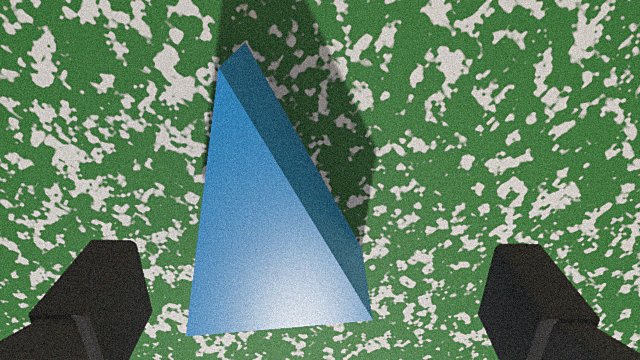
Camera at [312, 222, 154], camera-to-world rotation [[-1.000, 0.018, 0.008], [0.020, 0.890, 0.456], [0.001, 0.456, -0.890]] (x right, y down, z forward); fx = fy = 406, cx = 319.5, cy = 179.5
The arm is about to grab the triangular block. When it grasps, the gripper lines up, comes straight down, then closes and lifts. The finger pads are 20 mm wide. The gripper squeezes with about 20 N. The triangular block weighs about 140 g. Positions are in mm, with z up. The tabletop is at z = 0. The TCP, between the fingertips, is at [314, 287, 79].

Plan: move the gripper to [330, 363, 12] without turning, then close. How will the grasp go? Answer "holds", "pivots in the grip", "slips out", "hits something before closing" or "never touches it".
never touches it

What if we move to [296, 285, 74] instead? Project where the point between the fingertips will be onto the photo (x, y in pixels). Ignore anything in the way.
[391, 254]

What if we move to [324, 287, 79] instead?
[274, 280]

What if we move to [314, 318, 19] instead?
[318, 238]
